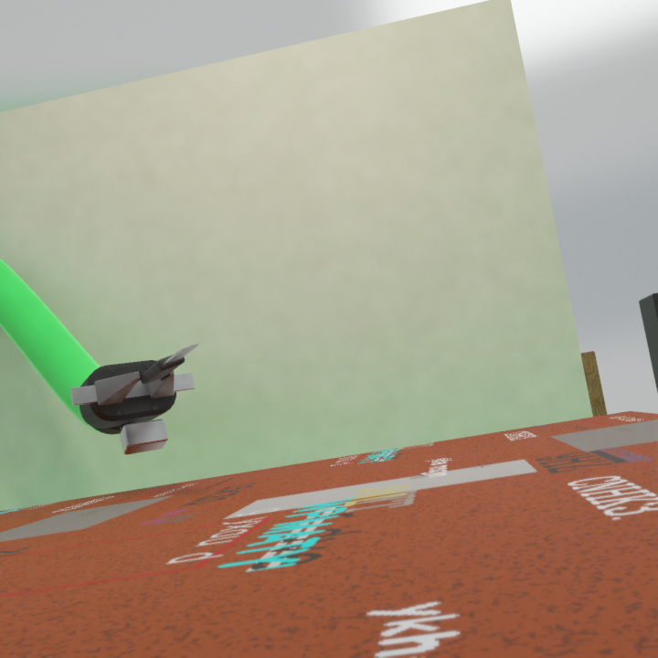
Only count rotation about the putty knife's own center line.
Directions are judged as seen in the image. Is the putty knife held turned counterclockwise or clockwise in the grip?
counterclockwise
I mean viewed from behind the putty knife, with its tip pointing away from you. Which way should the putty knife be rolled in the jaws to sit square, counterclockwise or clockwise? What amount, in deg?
counterclockwise, 13°
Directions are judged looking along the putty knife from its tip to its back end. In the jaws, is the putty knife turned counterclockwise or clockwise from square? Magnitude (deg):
counterclockwise, 13°
